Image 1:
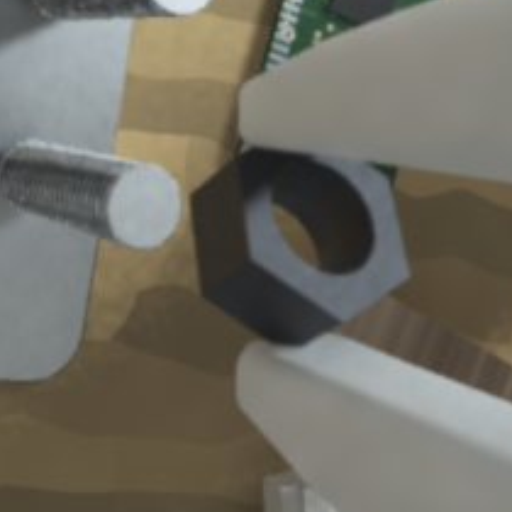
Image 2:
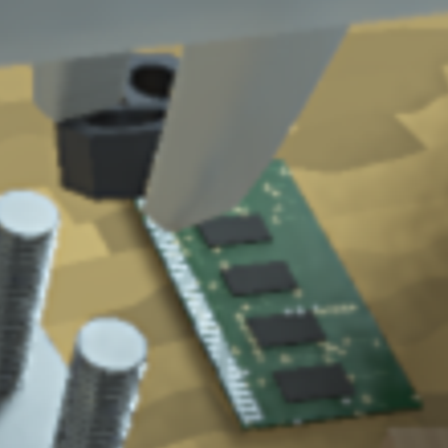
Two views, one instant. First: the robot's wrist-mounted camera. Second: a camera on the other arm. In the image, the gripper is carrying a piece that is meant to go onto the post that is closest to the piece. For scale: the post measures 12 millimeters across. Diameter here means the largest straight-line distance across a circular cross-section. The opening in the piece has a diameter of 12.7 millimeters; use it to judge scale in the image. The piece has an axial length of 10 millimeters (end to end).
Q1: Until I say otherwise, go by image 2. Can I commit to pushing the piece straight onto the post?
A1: No. Tilt the piece's tail end 18° to the right and 26° nearer to the camera, pivoting on its leading end. Shift the piece 2.2 mm to the right and 2.6 mm further from the camera. Then slide it straight on.
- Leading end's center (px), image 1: [270, 254]
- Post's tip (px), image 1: [145, 207]
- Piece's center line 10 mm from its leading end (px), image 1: [322, 217]
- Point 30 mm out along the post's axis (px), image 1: [260, 240]
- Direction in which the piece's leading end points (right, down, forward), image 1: [-0.47, 0.53, 0.71]
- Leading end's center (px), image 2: [135, 183]
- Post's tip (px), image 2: [111, 343]
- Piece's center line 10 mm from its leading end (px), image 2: [129, 118]
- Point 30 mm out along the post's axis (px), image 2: [143, 212]
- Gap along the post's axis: 37.7 mm
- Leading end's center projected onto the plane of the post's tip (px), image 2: [95, 351]
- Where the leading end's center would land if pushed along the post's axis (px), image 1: [122, 210]
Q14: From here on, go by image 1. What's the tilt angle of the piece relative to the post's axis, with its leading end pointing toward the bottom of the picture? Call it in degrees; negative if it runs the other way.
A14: 31
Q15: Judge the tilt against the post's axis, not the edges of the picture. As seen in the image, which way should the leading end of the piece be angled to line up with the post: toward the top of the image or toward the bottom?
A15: top
